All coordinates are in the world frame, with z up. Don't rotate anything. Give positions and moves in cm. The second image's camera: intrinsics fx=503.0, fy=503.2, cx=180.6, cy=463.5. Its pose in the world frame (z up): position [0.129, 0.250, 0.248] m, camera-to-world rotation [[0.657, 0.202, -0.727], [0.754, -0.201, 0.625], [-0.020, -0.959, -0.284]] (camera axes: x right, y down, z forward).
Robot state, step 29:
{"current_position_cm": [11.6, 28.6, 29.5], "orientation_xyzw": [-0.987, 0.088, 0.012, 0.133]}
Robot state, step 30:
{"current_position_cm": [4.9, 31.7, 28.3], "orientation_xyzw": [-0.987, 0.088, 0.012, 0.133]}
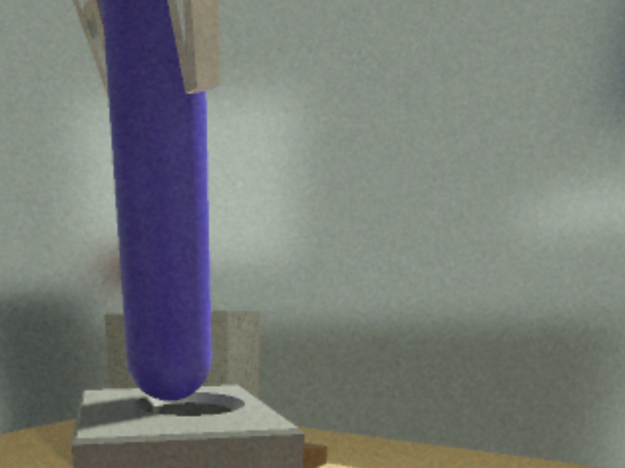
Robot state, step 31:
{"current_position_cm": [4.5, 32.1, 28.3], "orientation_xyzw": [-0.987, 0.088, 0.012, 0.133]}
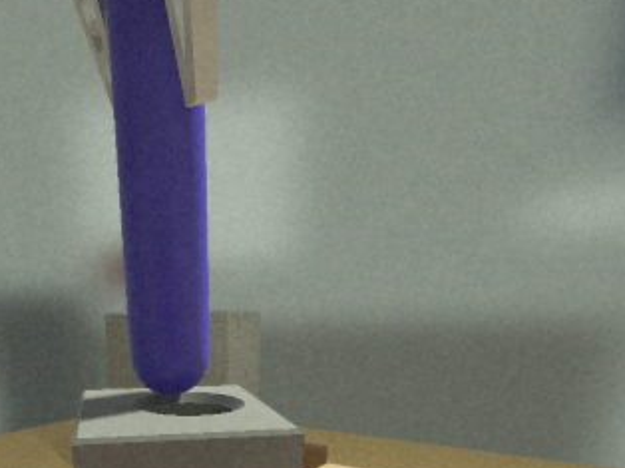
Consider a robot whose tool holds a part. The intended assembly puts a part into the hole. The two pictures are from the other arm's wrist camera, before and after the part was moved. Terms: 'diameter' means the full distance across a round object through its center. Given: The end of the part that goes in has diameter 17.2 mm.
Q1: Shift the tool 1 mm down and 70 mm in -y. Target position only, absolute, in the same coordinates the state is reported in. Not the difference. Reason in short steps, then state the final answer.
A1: Now at [4.5, 32.1, 28.3]
Move by [0.0, -7.0, -0.1]
x: 4.5 + 0.0 = 4.5
y: 32.1 - 7.0 = 25.1
z: 28.3 - 0.1 = 28.2
Answer: [4.5, 25.1, 28.2]
